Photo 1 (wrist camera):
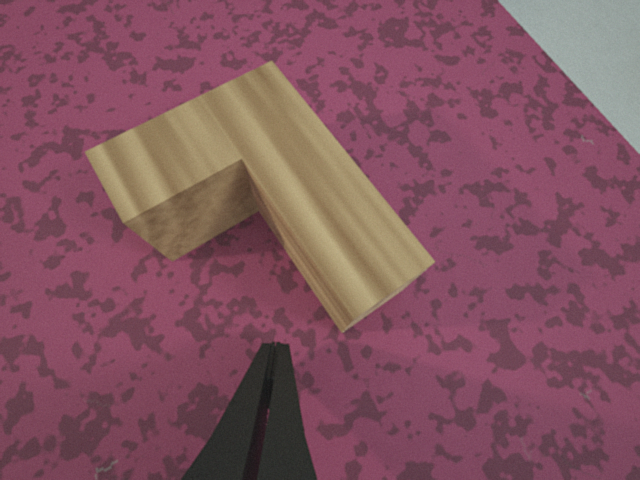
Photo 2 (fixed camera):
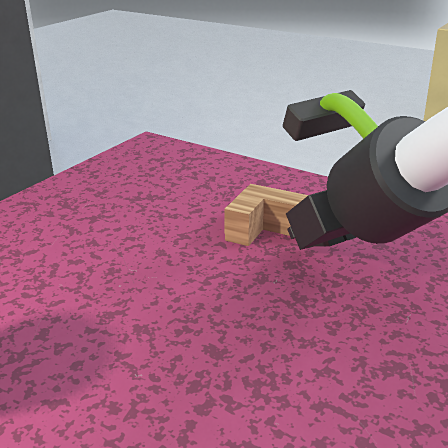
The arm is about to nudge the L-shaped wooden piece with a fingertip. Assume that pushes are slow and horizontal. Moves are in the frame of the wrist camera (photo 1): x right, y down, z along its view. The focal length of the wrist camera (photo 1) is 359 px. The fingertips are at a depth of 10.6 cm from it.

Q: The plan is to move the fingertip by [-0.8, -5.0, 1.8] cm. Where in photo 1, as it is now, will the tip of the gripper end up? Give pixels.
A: [258, 194]

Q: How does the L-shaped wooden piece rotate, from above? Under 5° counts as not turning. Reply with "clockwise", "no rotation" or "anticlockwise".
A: no rotation
